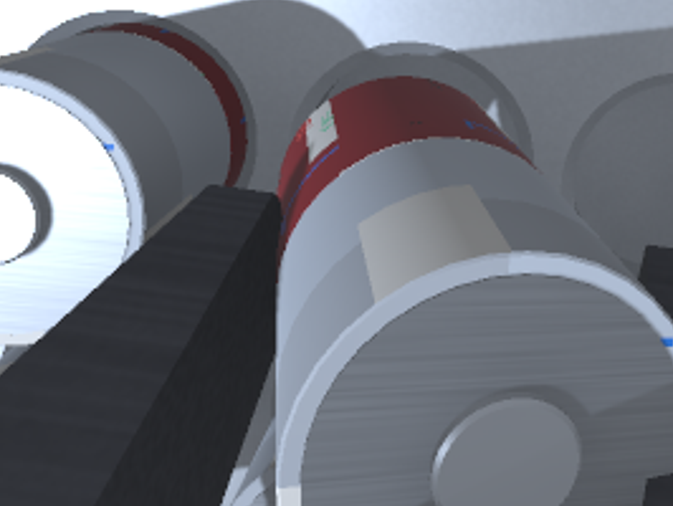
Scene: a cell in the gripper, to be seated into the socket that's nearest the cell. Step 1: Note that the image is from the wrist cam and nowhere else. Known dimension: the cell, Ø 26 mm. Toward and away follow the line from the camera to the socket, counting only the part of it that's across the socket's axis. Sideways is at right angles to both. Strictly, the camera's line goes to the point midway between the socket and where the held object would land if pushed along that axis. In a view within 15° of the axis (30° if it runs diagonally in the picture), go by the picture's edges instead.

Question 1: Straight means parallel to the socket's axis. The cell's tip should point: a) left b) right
b
